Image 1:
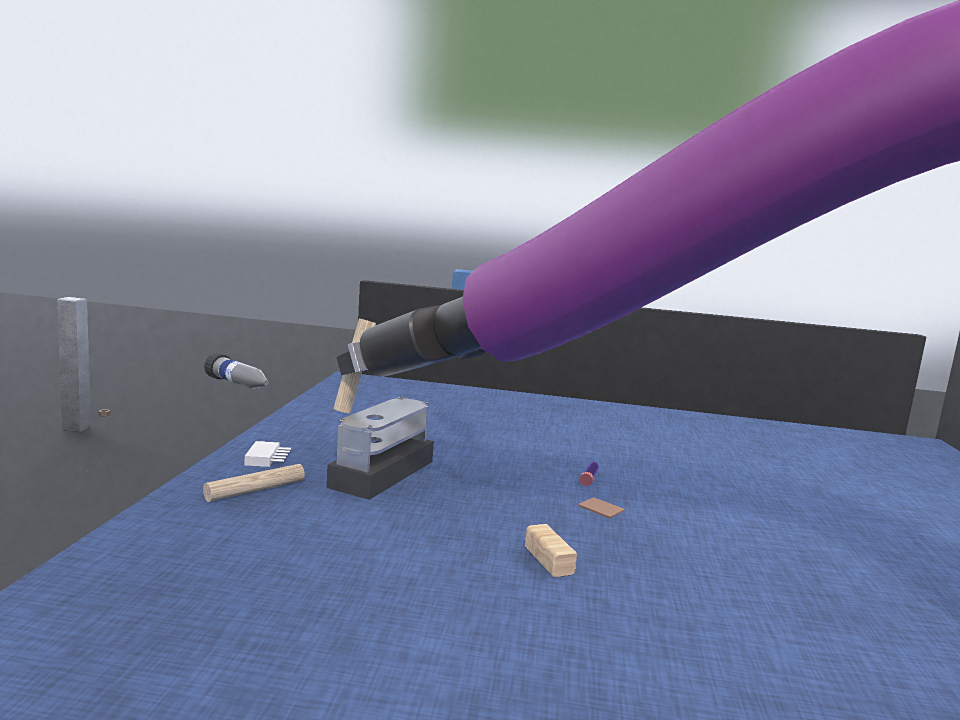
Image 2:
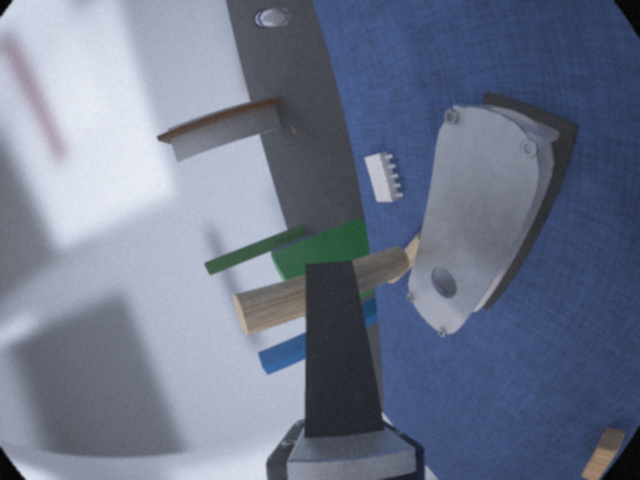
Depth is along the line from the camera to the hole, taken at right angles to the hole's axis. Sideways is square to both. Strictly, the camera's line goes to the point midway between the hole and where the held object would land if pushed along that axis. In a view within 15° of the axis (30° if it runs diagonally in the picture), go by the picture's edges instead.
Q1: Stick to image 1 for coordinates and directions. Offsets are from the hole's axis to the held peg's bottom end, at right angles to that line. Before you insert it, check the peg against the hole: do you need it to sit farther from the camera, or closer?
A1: Closer
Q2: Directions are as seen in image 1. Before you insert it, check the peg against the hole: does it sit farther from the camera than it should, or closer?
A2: Farther
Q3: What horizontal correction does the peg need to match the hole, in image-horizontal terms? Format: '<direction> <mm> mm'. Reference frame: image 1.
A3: right 28.7 mm
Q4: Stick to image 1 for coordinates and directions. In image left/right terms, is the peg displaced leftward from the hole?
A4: Yes
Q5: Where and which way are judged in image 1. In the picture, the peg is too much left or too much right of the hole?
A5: Too much left
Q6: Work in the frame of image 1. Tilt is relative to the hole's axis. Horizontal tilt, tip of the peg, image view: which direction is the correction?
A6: Right
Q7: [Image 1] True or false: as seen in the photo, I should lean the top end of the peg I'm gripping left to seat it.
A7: True
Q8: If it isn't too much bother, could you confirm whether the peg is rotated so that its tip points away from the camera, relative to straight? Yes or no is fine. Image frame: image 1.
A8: No
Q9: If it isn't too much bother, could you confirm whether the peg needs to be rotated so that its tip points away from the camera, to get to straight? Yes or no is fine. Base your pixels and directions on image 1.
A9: Yes
